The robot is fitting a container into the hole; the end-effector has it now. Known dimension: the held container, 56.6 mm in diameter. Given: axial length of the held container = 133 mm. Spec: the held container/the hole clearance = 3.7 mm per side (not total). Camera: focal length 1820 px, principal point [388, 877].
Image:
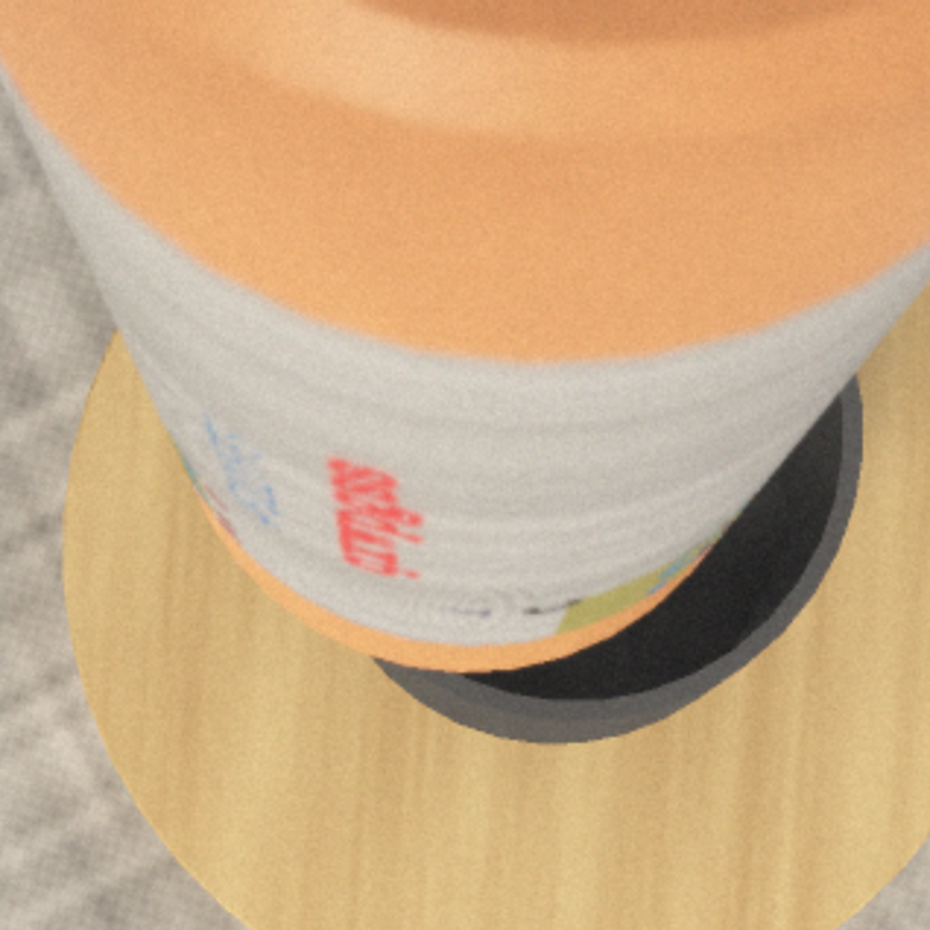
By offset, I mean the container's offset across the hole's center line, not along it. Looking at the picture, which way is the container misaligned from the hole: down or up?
Down
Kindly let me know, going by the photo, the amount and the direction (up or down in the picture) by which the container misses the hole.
Down, 5 mm
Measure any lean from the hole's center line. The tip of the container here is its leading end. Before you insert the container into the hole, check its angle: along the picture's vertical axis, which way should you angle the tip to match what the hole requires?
Up
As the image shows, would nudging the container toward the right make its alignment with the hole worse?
No
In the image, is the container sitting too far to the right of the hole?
No
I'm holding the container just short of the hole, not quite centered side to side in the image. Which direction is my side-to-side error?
Leftward.
